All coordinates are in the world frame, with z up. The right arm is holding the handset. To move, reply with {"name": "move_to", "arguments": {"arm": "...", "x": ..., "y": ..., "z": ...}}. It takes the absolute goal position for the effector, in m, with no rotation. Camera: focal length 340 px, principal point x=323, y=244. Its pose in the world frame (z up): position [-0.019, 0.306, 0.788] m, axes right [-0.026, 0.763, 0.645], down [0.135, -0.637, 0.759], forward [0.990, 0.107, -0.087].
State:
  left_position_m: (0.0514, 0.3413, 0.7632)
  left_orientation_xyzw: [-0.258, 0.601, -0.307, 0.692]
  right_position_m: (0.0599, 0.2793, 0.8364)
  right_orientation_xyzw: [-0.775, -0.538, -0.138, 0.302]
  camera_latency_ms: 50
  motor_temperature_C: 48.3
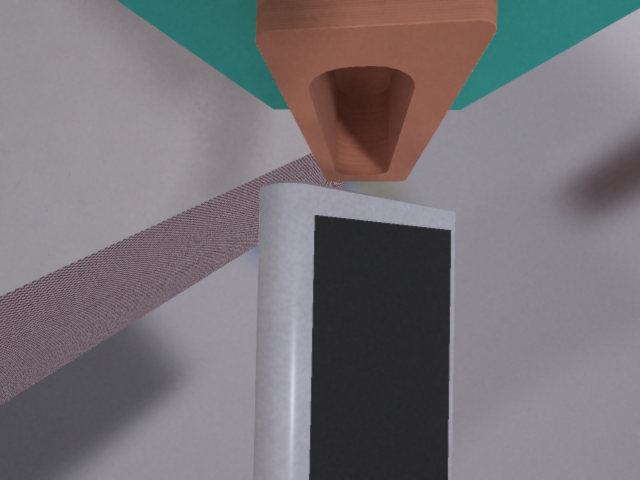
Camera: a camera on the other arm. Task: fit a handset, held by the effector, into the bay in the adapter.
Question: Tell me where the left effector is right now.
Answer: (0.0514, 0.3413, 0.7632)

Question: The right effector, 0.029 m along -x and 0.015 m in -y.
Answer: {"name": "move_to", "arguments": {"arm": "right", "x": 0.0309, "y": 0.2643, "z": 0.8364}}

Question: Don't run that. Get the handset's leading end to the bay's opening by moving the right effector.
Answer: {"name": "move_to", "arguments": {"arm": "right", "x": 0.0550, "y": 0.2832, "z": 0.8260}}
